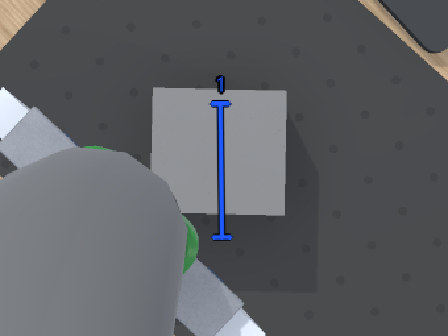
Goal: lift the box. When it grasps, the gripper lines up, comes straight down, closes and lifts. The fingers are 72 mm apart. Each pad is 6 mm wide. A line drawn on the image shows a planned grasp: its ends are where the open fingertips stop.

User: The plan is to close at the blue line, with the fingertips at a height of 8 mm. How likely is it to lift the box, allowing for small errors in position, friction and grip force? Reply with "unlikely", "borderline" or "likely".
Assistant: unlikely
